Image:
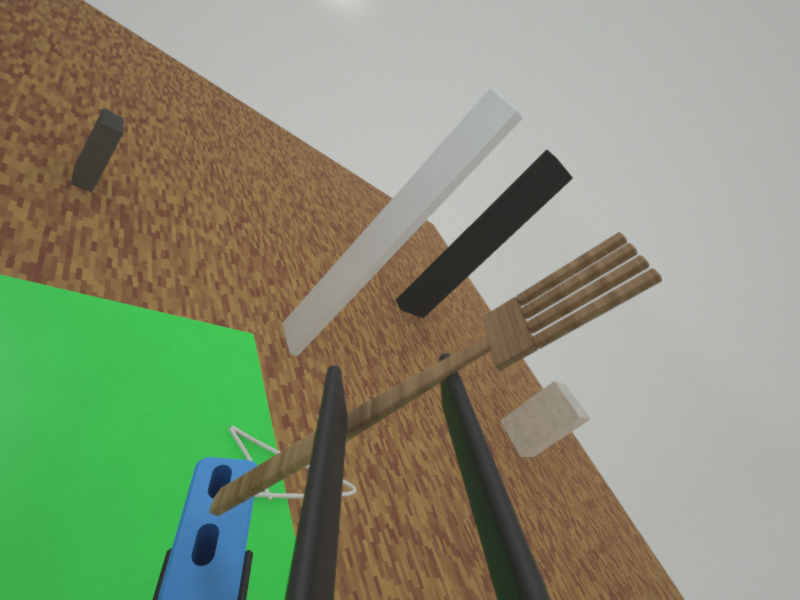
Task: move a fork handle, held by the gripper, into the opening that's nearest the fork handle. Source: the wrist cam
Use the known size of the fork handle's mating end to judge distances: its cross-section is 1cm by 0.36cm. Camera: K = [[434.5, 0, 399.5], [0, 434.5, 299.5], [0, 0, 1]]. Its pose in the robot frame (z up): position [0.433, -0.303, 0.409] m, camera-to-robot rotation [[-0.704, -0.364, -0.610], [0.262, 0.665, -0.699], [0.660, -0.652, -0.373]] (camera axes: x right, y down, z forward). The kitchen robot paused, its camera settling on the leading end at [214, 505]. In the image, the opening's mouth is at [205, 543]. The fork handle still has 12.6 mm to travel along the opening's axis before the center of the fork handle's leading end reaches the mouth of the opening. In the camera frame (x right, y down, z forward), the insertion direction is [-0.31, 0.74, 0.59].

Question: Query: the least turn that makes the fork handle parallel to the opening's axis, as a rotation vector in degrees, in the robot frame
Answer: [6, 31, -3]
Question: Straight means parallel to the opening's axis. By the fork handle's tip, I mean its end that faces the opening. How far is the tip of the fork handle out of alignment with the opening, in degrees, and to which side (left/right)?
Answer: 31 degrees, left
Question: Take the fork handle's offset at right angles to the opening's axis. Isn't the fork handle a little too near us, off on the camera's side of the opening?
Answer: No
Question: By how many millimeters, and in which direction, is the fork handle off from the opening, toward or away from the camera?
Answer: 7.4 mm away from the camera
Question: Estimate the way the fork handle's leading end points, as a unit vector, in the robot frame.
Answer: [0.11, -0.11, -0.99]
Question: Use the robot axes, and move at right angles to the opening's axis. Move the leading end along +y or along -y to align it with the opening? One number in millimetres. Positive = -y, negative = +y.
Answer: -7.3
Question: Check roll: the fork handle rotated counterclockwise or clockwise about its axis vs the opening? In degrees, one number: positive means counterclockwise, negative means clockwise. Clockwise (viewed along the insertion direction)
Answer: -7
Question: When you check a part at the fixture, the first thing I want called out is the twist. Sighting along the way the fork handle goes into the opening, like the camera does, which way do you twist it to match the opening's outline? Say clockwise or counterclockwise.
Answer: counterclockwise
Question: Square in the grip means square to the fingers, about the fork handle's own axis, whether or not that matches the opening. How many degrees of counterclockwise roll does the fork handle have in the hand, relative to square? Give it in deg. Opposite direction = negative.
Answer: -8
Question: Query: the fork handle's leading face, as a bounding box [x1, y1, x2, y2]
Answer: [209, 496, 218, 514]
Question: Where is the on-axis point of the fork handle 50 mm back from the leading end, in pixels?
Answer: [314, 446]
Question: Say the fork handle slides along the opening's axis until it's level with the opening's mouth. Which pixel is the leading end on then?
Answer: [212, 521]
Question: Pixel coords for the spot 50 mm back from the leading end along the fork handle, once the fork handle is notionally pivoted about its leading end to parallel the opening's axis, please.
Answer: [224, 420]
